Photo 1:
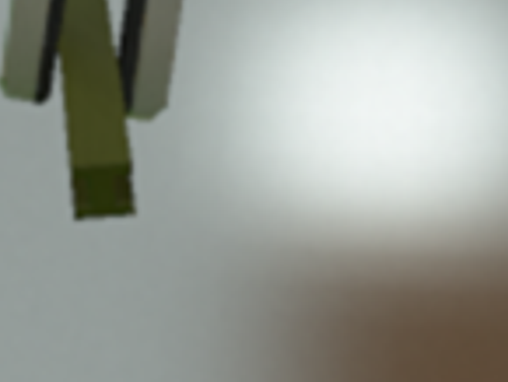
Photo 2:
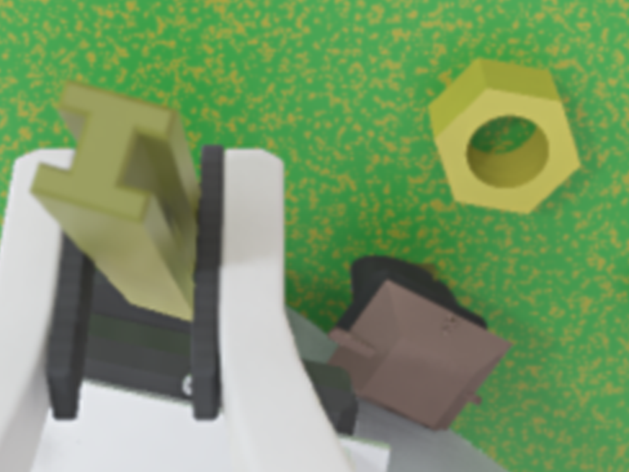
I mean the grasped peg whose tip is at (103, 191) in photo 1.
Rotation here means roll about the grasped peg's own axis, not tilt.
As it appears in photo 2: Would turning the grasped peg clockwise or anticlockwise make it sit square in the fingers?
Anticlockwise

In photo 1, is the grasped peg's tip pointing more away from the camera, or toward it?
Toward

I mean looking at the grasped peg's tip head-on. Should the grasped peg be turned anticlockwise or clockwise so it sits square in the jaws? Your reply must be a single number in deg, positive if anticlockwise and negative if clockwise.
-15.8
